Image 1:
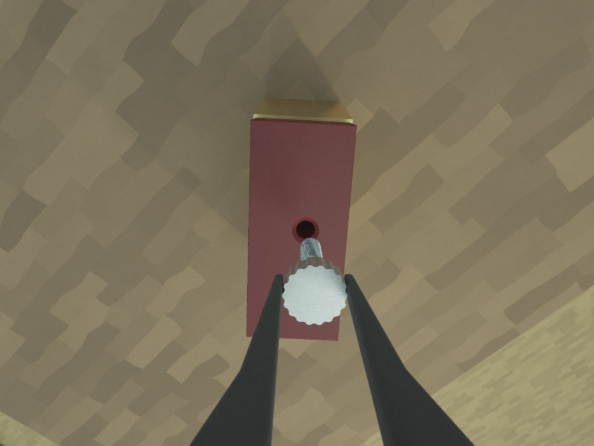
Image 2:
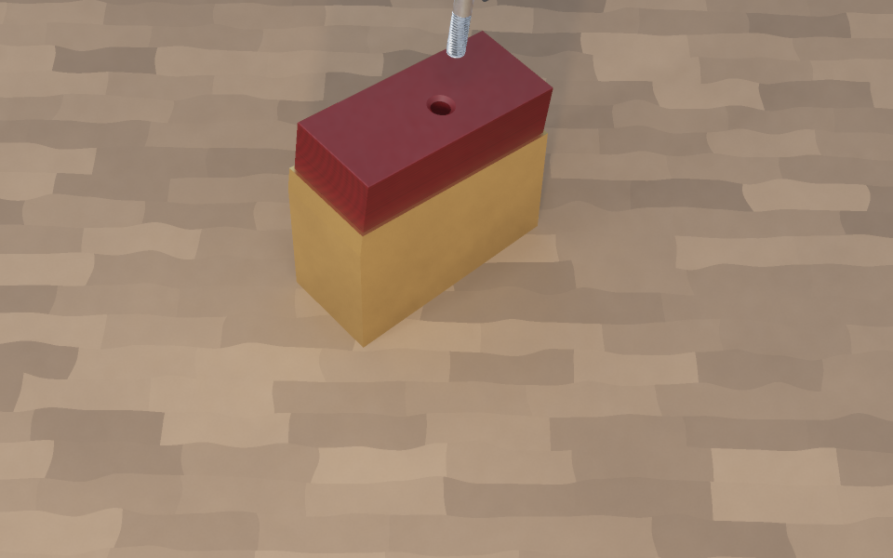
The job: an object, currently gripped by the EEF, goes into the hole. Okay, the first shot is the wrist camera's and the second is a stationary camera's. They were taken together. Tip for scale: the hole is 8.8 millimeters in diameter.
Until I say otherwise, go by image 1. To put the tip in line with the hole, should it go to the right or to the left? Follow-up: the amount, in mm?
Left, 1.5 mm

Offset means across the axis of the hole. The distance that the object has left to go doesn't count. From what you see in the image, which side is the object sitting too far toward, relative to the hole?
The right

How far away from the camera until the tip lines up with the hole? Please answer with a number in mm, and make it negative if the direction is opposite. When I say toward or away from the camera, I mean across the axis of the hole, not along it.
2.2

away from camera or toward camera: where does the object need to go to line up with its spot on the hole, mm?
away from camera, 2.2 mm
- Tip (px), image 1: (310, 246)
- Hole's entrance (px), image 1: (305, 230)
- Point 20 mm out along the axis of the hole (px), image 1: (306, 245)
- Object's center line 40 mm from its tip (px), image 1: (314, 290)
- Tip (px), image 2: (455, 52)
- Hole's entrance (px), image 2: (441, 105)
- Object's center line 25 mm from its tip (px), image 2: (463, 4)
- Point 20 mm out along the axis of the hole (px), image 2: (446, 69)
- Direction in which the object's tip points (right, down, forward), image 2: [-0.12, 0.66, 0.75]
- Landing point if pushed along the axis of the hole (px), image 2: (447, 104)
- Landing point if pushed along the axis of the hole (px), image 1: (308, 226)
